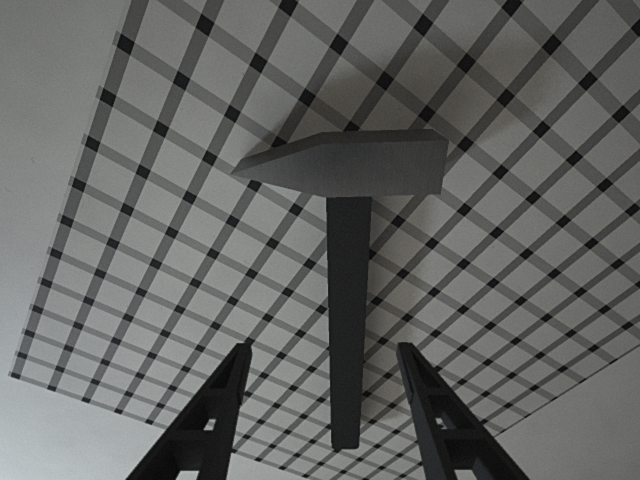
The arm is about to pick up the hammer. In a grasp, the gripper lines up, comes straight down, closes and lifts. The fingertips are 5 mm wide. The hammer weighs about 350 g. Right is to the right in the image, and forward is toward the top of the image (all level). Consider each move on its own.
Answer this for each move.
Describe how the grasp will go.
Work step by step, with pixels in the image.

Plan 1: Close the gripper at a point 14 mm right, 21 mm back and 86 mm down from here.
Open fingertips: (309, 254) and (386, 253)
Their height above the table: 6 mm
Way in: clear.
The fingers overlap it by 11 mm from their tips.
Width at the pads: 20 mm
Once gripped, the pads press on it head-on.
Weight: about 350 g
Center of mass: (353, 193), 37 mm horizontally from the middle of where it's gripped
The pads can hold that.
Answer: It's held firmly, and lifts cleanly.

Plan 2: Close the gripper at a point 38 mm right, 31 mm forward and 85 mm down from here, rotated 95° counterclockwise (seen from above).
Open fingertips: (405, 111) and (402, 200)
Their height above the table: 7 mm
Way in: clear.
The fingers overlap it by 16 mm from their tips.
Width at the pads: 23 mm
Once gripped, the pads press on it head-on.
Weight: about 350 g
Center of mass: (353, 193), 29 mm horizontally from the middle of where it's gripped
The pads can hold that.
Answer: It's held firmly, and lifts cleanly.

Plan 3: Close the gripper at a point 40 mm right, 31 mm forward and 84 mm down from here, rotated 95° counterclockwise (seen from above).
Open fingertips: (411, 112) and (407, 202)
Their height above the table: 9 mm
Way in: clear.
The fingers overlap it by 14 mm from their tips.
Width at the pads: 23 mm
Once gripped, the pads press on it head-on.
Weight: about 350 g
Center of mass: (353, 193), 30 mm horizontally from the middle of where it's gripped
The pads can hold that.
Answer: It's held firmly, and lifts cleanly.

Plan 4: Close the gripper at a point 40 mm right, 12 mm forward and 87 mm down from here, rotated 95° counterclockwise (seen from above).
Open fingertips: (402, 154) and (400, 233)
Their height above the table: 5 mm
Way in: a finger hits the hammer at (417, 164).
Answer: A finger hits the hammer on the way in.

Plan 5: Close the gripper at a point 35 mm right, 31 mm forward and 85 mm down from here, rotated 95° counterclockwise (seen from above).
Open fingertips: (398, 113) and (396, 202)
Their height above the table: 8 mm
Way in: clear.
The fingers overlap it by 16 mm from their tips.
Width at the pads: 23 mm
Once gripped, the pads press on it head-on.
Weight: about 350 g
Center of mass: (353, 193), 25 mm horizontally from the middle of where it's gripped
The pads can hold that.
Answer: It's held firmly, and lifts cleanly.
